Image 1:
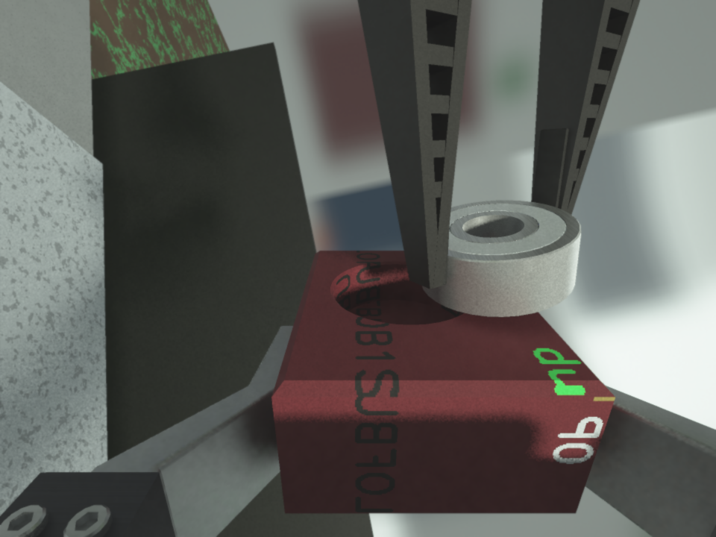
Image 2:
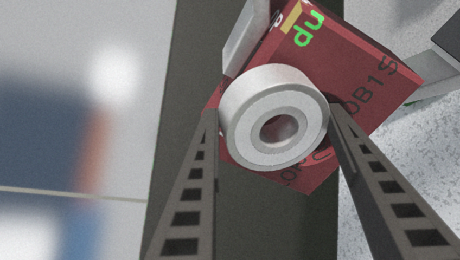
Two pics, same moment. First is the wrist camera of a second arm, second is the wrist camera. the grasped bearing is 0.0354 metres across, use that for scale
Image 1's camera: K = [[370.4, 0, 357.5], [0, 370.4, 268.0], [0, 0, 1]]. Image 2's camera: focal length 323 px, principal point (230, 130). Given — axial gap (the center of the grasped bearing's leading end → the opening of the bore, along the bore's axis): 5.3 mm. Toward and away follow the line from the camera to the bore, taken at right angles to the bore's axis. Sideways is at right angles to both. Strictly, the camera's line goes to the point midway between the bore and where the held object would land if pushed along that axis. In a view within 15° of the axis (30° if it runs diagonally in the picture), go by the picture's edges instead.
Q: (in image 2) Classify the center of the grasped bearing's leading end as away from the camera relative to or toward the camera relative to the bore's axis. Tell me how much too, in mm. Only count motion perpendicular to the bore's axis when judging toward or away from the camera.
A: Toward, 19.1 mm
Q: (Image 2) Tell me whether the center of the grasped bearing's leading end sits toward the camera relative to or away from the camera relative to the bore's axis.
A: Toward
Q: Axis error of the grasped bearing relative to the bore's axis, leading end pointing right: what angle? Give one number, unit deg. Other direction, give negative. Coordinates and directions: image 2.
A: -10
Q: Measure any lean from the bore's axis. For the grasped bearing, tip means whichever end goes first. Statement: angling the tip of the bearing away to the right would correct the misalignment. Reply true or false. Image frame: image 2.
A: true
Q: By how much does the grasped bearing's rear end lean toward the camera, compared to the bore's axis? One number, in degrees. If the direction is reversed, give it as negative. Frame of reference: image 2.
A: -4
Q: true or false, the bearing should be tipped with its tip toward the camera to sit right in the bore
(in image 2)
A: false
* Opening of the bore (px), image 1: (401, 287)
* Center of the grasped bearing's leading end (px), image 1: (492, 274)
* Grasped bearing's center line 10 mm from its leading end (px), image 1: (492, 237)
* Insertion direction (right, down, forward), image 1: [0.00, 0.92, 0.39]
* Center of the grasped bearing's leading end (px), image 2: (266, 109)
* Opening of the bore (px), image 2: (305, 131)
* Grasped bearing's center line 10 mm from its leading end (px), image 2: (276, 126)
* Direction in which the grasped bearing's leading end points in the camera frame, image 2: [-0.22, -0.59, 0.78]
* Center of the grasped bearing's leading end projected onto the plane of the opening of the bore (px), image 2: (264, 102)
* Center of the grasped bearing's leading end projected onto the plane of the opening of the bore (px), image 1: (489, 293)
